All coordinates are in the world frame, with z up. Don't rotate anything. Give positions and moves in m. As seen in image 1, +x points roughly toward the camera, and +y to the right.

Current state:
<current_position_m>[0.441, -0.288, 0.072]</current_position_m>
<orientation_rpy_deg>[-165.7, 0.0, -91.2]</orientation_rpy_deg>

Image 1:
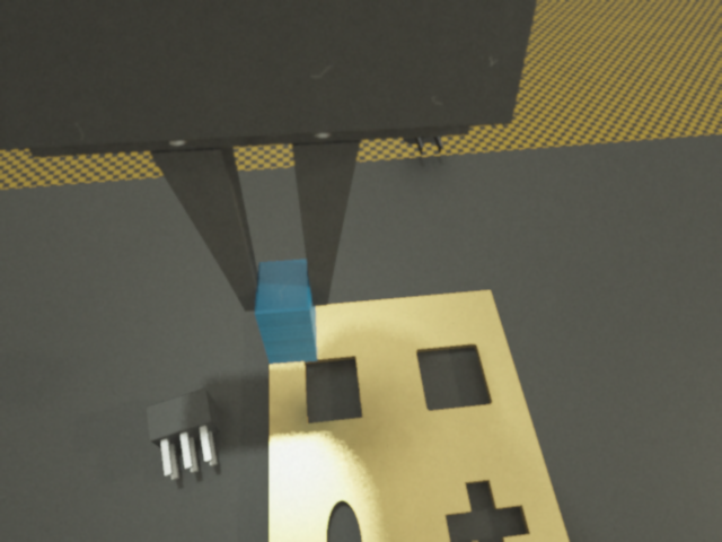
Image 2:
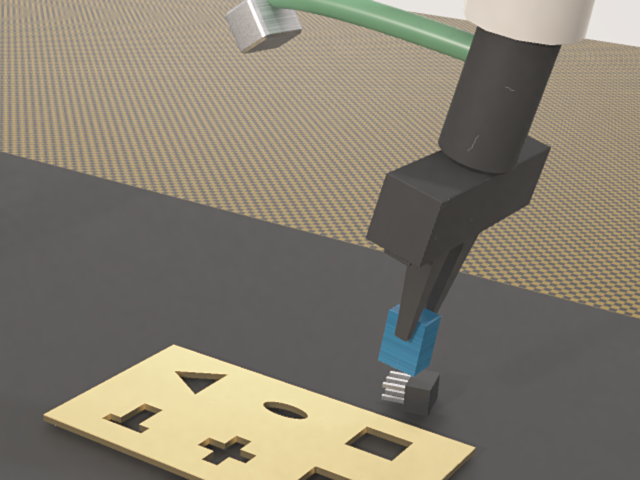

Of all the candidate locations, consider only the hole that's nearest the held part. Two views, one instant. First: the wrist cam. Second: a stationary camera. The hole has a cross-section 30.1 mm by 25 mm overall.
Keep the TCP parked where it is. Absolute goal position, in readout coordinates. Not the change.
[0.441, -0.288, 0.072]
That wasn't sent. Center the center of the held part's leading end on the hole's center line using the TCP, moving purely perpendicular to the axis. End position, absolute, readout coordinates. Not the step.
[0.446, -0.276, 0.072]
